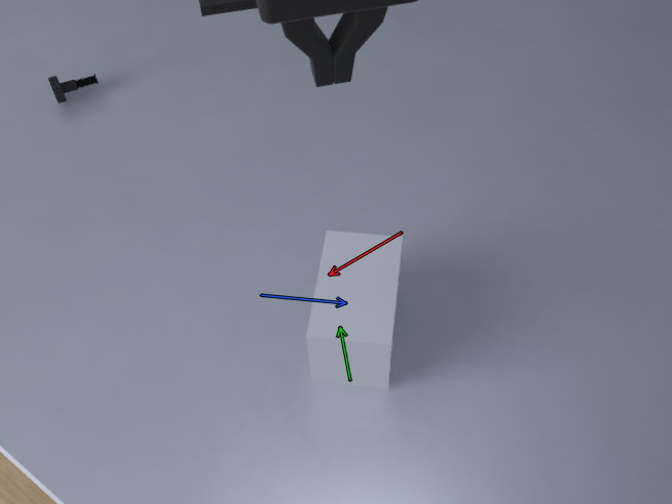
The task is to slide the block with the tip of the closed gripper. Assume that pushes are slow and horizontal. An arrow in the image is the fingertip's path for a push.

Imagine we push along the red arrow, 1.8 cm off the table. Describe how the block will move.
It slides, and turns counterclockwise by about 35° (seen from above).
